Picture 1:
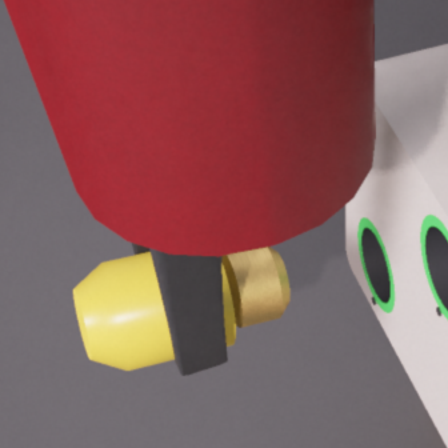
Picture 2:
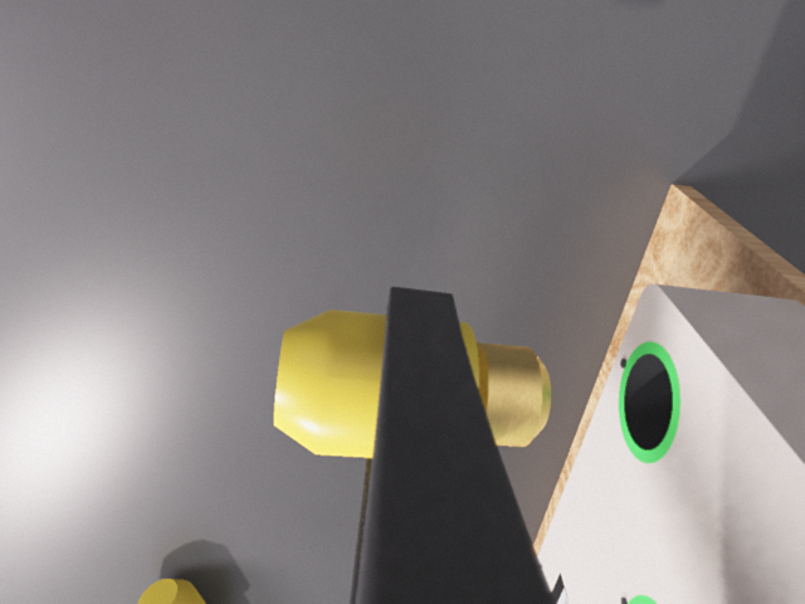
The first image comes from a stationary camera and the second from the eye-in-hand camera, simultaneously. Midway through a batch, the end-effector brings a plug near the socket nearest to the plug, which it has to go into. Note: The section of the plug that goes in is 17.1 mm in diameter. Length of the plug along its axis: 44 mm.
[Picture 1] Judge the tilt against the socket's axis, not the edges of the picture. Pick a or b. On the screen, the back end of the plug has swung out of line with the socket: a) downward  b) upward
b
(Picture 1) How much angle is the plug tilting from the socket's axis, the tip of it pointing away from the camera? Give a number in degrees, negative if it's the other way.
1
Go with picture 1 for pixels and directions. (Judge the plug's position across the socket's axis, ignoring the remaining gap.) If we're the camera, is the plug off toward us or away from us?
toward us
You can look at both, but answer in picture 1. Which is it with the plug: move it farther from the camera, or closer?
Move it farther from the camera, 2 mm.
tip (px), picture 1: (281, 277)
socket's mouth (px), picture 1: (376, 265)
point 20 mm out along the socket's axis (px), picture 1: (291, 288)
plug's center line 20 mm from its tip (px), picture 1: (192, 298)
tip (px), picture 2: (537, 397)
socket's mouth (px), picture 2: (646, 401)
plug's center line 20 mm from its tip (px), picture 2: (425, 388)
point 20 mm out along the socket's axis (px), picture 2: (541, 391)
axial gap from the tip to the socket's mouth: 22 mm
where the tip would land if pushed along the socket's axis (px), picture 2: (655, 408)
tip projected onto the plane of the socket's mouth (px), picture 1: (374, 252)
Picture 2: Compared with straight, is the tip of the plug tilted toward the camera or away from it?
The tip is tilted 2° away from the camera.
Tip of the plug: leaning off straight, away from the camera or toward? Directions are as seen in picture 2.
Away
